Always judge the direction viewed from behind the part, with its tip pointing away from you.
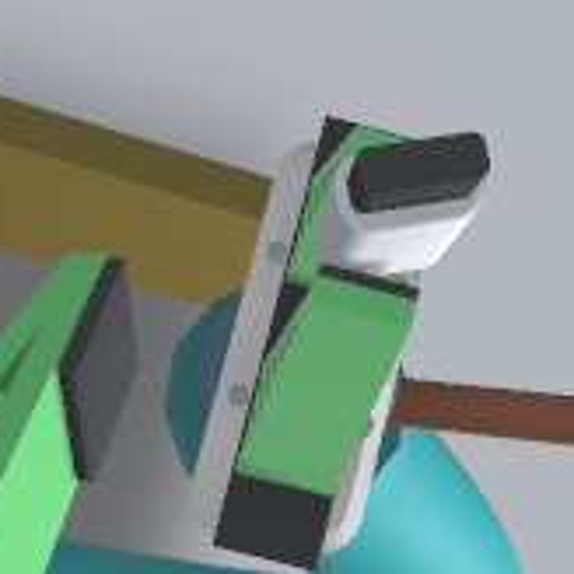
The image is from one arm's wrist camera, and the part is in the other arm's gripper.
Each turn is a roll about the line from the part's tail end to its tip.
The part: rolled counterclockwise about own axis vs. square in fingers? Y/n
no
